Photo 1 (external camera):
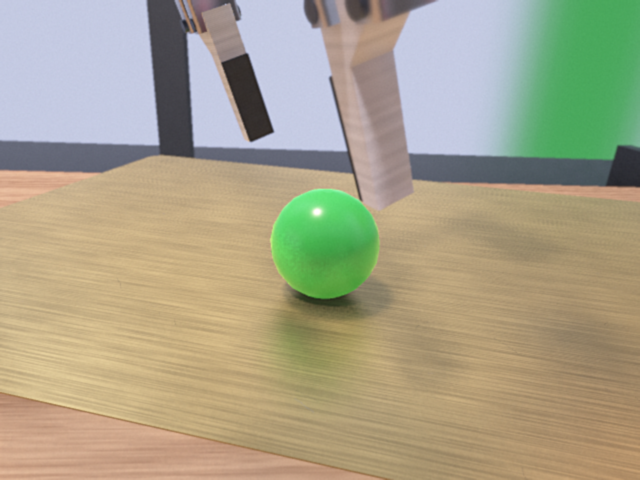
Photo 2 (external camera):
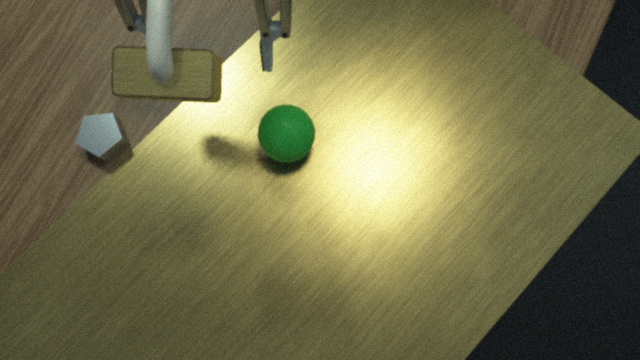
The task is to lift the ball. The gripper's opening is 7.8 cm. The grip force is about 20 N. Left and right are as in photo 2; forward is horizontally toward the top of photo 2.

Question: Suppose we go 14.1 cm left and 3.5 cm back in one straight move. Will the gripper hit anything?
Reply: No
